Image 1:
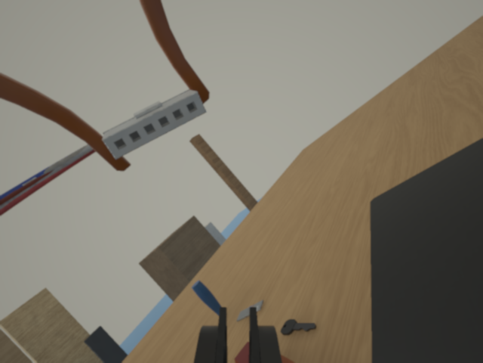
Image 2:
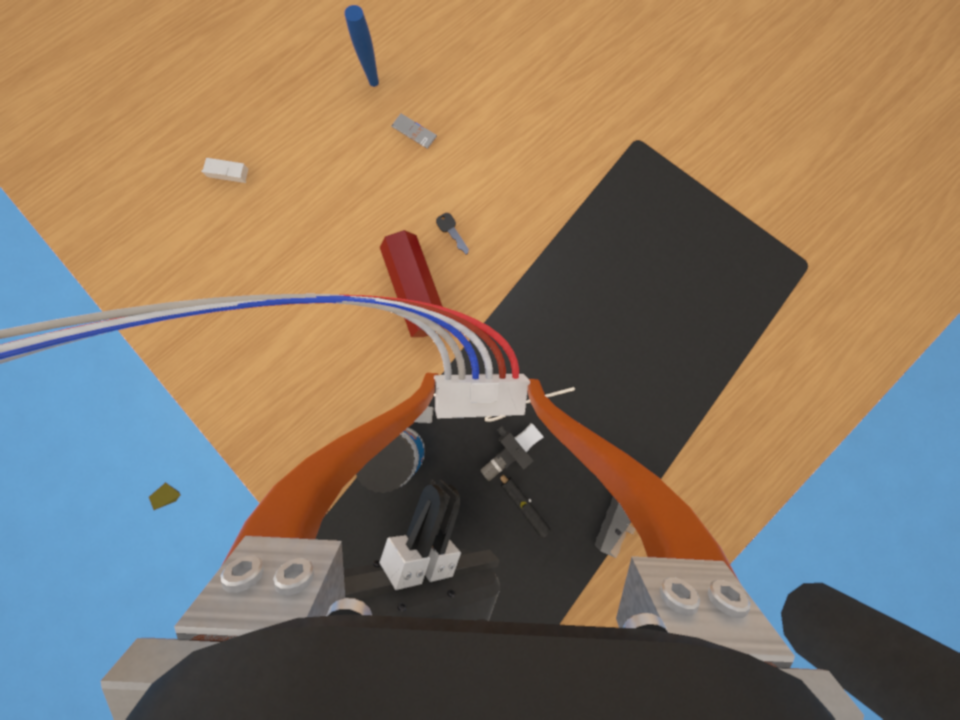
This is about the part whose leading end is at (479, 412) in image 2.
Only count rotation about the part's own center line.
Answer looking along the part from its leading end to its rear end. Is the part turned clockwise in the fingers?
Yes

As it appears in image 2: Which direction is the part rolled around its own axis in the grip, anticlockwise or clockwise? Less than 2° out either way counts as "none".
Anticlockwise

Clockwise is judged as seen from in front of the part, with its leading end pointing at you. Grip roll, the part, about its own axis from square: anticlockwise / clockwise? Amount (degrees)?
Clockwise, 12.5°

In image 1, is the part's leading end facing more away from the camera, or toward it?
Toward

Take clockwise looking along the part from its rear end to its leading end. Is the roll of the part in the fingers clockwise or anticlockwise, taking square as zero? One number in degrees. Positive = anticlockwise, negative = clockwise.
12.5
